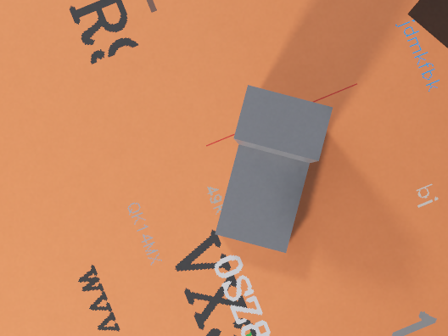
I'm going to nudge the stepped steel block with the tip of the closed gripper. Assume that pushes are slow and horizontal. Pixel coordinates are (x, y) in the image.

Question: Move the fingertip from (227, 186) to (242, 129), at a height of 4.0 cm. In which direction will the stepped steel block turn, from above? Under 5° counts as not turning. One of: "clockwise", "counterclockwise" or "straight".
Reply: clockwise
